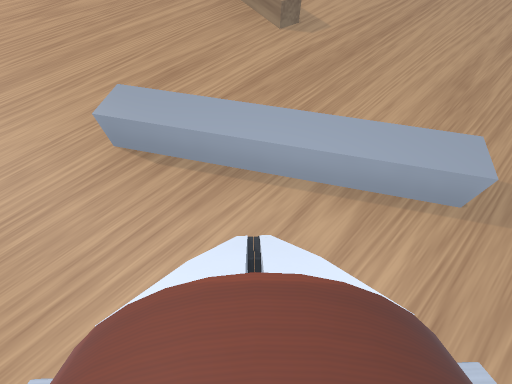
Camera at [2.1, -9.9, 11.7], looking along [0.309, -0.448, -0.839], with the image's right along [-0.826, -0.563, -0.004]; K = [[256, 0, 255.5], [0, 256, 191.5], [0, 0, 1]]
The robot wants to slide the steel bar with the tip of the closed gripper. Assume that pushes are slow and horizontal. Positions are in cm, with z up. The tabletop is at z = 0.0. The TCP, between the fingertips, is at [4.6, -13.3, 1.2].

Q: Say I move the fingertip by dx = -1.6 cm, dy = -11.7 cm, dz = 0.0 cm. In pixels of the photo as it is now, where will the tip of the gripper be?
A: [382, 108]

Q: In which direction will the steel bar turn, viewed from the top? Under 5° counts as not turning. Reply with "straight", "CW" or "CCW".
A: CCW

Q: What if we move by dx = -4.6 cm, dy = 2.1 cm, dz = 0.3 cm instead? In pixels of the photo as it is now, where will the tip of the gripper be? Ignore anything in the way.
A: [331, 360]

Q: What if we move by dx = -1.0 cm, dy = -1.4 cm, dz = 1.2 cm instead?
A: [293, 218]
